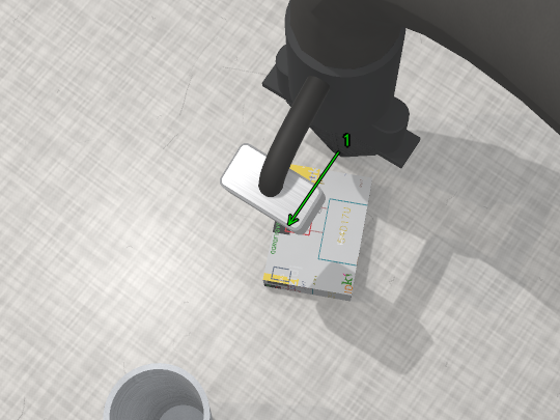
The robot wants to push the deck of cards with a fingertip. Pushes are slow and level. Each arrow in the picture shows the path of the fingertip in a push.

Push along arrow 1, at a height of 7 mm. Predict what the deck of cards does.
It slides, and turns counterclockwise by about 20° (seen from above).
